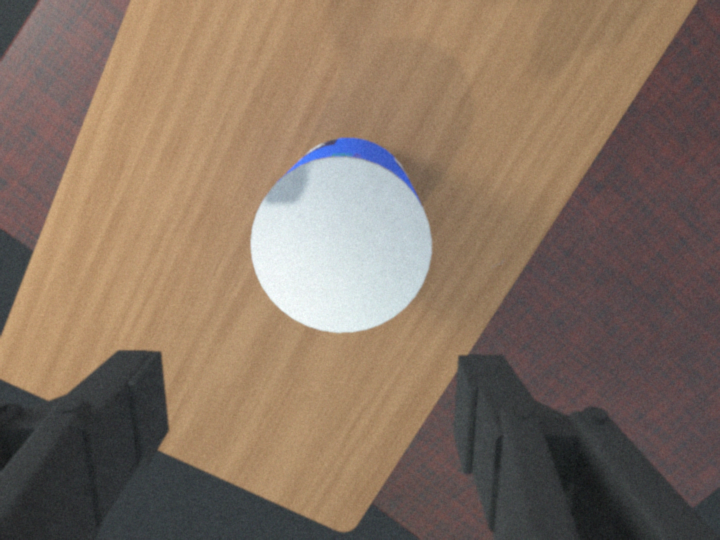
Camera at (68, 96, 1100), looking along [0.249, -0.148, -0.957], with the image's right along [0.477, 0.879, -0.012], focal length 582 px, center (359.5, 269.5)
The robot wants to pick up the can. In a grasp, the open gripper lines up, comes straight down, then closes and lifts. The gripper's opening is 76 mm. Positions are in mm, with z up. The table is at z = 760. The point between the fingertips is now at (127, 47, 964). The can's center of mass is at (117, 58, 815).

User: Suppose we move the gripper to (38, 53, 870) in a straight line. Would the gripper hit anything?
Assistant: No
